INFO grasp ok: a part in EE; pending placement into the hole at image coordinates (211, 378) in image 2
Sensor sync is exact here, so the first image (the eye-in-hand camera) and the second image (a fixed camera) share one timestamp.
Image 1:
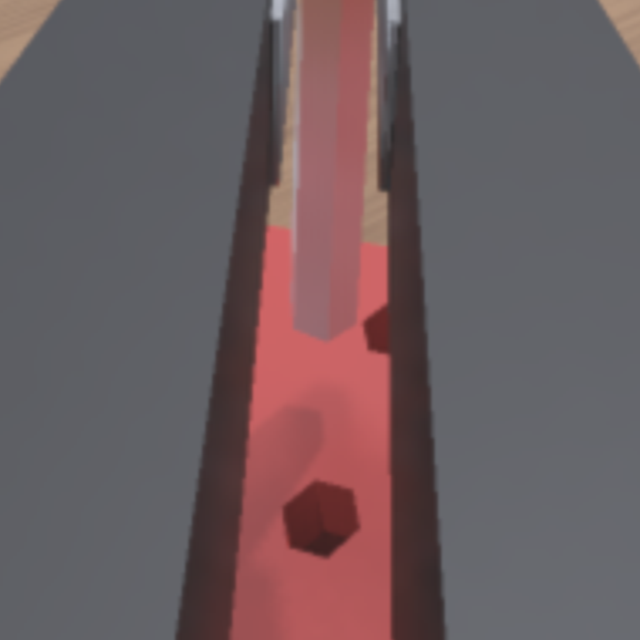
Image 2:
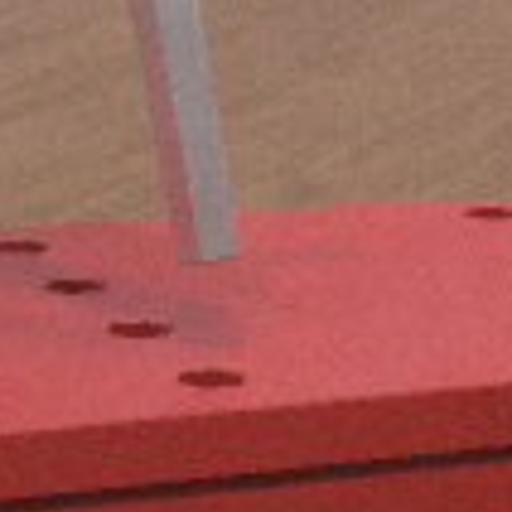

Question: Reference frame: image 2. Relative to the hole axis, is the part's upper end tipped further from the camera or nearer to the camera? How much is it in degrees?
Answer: nearer, 3°

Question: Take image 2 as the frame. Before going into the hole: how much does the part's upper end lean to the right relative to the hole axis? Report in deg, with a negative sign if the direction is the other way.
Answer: -10

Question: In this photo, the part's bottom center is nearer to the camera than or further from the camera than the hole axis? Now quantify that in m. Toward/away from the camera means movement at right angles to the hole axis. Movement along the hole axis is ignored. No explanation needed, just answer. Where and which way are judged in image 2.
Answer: further, 0.011 m

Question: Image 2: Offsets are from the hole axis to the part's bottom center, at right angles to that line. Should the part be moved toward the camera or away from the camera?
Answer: toward the camera

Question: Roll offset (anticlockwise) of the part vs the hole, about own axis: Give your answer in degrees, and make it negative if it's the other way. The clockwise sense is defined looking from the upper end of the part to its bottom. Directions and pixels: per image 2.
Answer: -2

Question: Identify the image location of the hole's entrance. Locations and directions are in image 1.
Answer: (395, 328)

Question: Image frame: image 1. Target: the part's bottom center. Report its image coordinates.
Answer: (323, 314)

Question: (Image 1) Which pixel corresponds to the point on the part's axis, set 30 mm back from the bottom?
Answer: (331, 95)

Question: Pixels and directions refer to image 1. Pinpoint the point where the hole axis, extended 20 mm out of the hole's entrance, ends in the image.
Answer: (375, 192)

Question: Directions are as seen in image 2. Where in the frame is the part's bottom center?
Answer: (209, 256)

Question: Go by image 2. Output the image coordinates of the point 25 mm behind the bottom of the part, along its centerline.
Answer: (170, 42)

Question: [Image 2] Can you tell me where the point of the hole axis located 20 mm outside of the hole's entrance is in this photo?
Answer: (210, 203)

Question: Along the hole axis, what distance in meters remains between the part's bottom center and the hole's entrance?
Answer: 0.012 m

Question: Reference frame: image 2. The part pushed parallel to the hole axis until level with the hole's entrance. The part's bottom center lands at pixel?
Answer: (209, 355)

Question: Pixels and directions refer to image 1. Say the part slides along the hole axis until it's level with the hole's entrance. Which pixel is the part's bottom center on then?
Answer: (336, 394)
